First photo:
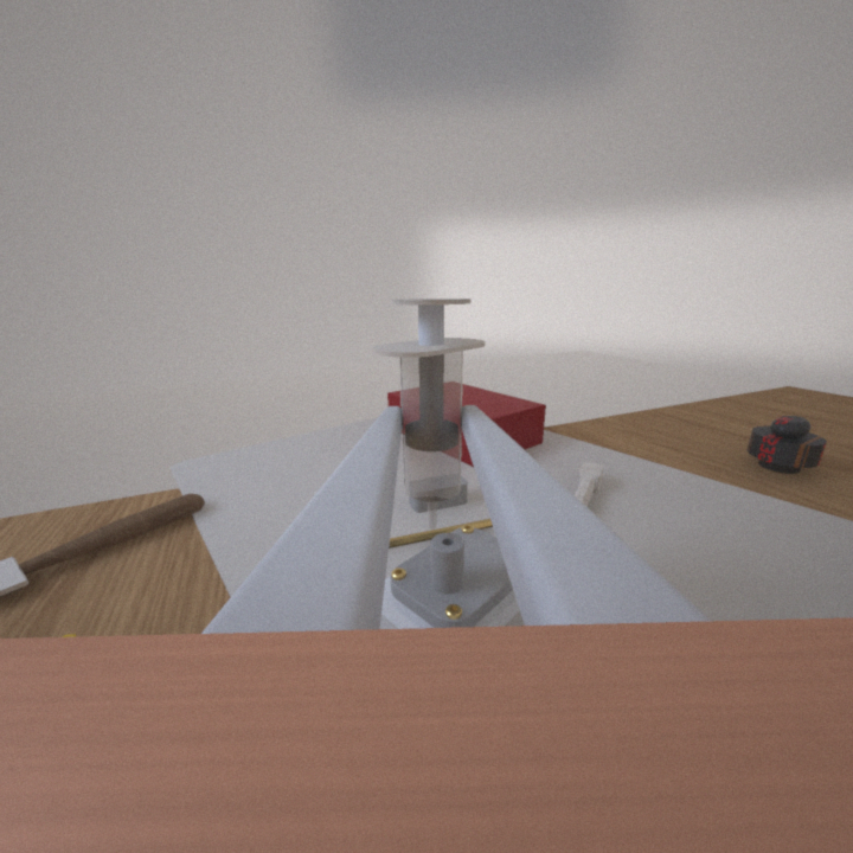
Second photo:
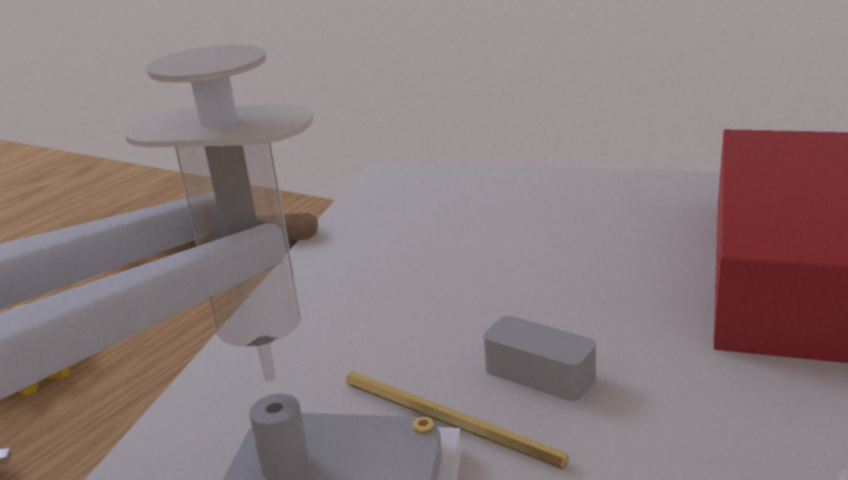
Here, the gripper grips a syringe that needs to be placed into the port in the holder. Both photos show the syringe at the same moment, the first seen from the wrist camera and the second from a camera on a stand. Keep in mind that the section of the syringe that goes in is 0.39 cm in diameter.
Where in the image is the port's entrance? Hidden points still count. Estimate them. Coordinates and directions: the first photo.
[447, 541]

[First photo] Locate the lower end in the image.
[432, 527]

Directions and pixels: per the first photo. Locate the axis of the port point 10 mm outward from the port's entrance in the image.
[447, 520]

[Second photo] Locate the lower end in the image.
[270, 378]

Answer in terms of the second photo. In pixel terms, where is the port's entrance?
[274, 407]

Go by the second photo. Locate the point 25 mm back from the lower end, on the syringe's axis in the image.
[254, 299]

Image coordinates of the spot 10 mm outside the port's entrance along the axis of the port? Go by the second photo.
[268, 377]

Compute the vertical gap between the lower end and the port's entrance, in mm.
5.3

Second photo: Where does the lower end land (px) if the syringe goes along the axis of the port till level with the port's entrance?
[273, 393]

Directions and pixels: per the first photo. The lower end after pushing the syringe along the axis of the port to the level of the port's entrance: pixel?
[432, 538]

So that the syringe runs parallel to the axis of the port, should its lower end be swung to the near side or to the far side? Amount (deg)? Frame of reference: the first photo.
0.0°

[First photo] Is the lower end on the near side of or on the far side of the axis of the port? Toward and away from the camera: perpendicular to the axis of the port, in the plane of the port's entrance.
far side

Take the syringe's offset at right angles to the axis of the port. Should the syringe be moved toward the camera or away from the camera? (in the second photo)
toward the camera

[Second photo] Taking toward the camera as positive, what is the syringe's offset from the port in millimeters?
-6.7 mm
